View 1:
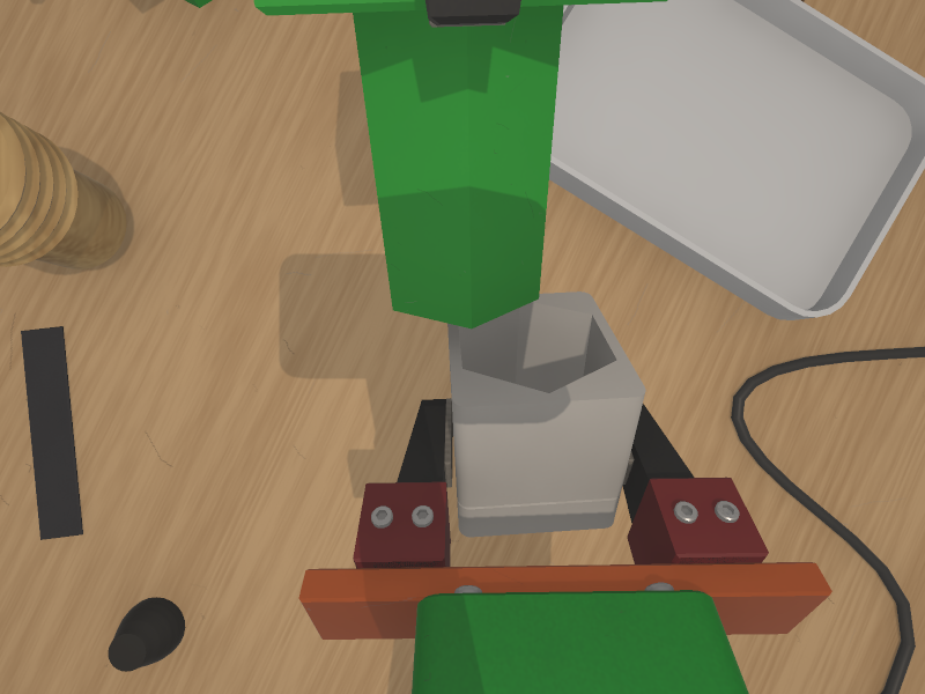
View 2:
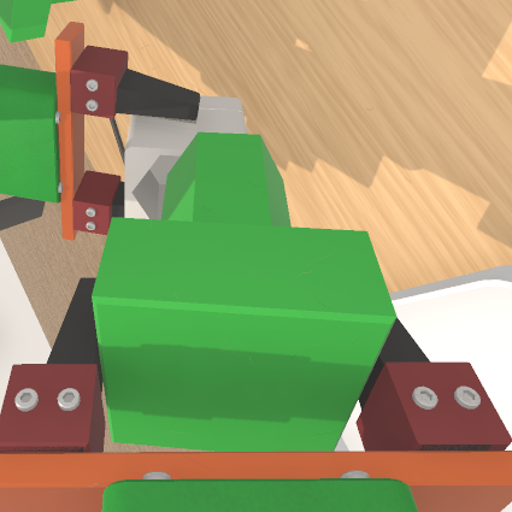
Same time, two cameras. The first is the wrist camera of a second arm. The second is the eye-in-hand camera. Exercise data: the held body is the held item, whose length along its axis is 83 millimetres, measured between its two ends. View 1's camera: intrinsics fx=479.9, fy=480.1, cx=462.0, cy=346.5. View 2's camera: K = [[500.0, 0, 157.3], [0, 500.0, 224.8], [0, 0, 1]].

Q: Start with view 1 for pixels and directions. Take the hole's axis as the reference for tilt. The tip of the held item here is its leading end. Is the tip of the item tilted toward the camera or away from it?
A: away
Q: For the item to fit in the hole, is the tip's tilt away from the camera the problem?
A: Yes
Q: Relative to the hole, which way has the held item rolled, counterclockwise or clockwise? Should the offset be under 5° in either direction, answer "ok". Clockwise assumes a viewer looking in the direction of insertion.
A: ok
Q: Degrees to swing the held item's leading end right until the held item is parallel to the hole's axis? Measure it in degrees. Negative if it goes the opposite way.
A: 0
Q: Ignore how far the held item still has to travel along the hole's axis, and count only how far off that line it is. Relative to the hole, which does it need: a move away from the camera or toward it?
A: toward
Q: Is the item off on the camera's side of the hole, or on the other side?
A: the other side
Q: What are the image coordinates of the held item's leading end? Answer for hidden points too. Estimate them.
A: [462, 283]
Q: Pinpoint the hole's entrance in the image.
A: [532, 339]
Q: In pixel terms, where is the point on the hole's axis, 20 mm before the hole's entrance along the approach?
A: [537, 263]
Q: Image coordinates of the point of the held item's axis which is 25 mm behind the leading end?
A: [459, 184]
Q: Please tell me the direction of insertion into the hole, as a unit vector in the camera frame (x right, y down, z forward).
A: [0.03, 0.82, 0.57]
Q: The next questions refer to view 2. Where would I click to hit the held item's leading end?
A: [224, 177]
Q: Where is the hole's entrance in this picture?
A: [184, 195]
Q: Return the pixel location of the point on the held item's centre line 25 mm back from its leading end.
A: [225, 223]
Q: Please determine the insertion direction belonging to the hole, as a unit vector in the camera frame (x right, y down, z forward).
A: [0.04, -0.65, 0.76]
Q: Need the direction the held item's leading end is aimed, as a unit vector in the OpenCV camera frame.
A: [0.09, -0.64, 0.76]
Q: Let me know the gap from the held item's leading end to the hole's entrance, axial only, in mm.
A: 9.6
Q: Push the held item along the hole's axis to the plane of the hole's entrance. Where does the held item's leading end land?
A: [223, 162]
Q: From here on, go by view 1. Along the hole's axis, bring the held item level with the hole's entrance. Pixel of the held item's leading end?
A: [463, 316]
